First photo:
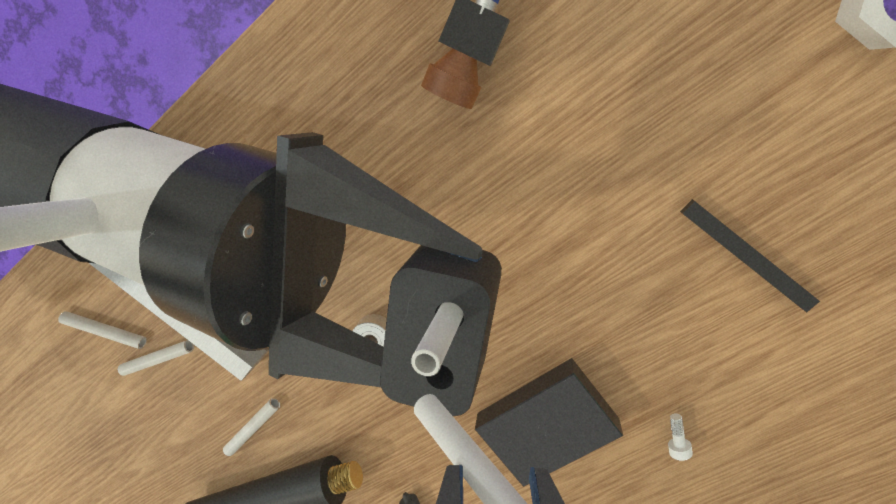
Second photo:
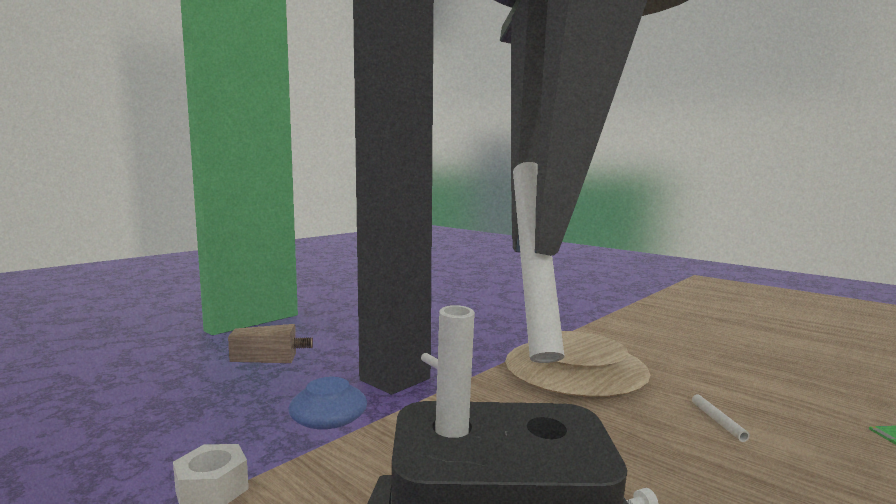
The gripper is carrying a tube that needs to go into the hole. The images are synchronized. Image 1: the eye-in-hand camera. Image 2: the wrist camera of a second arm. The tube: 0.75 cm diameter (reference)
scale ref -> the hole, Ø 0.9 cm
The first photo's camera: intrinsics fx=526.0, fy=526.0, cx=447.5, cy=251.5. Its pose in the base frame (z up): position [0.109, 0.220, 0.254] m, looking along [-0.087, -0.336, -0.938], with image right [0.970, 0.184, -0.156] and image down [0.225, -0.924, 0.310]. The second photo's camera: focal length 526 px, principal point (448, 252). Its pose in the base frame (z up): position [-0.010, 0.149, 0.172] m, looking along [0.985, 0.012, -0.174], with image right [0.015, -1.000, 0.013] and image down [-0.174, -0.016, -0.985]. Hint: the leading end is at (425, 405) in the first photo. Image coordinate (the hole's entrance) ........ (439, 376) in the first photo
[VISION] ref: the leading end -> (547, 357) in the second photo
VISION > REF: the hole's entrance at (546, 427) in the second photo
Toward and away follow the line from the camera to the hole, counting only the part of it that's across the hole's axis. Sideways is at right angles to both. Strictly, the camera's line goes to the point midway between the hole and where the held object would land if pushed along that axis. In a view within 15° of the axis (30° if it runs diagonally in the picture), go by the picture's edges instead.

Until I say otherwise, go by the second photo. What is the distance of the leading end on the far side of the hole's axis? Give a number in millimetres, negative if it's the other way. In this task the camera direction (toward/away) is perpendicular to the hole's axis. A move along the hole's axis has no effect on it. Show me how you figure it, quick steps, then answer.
The second photo: leading end at (547, 357), hole at (546, 427)
The first photo: leading end at (425, 405), hole at (439, 376)
Let g be the gap along the axis, d the offset away from the second photo's camera, and s the offset to the right in the second photo
s ≈ -1.2 mm
In the second photo it looks 14.6 mm out along the axis: 0.86 g + 0.52 d = 14.6
In the first photo it looks -0.4 mm across the axis (right is positive): 1.0 d - 0.03 s = -0.4
Solving: g = 17.2 mm, d = -0.4 mm
=> -0.4

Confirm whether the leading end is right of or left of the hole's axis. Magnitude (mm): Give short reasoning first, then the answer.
Leading end at (547, 357), hole at (546, 427)
Gap along the axis ≈ 17.2 mm
Pushed straight in, it lands at (541, 427)
Its miss has a component of 5.6 px left
Scale that way ≈ 4.52 px/mm
Offset = 5.6 / 4.52 = 1.2 mm
=> 1.2 mm left

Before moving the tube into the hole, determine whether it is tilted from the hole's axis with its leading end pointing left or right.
right

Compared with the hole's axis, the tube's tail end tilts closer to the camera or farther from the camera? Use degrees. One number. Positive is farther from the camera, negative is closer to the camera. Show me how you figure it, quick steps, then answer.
If it were straight, the tube would be seen about 66° from end-on
It's seen about 108° from end-on
Its tail end leans 108 - 66 = 42° farther from the camera, so its leading end points closer to the camera
=> 42

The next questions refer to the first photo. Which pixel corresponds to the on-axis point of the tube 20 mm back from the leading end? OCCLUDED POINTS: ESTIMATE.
(463, 452)

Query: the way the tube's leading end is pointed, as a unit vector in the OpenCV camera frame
[-0.51, -0.36, 0.79]

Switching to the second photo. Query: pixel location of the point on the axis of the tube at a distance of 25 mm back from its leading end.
(536, 258)

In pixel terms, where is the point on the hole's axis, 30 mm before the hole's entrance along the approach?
(557, 302)

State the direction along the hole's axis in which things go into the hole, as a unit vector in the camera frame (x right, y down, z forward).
[-0.04, 0.97, 0.23]

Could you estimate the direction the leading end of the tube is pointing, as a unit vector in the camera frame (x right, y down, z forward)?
[0.01, 0.87, -0.50]

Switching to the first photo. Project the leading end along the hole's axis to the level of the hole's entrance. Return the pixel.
(439, 373)
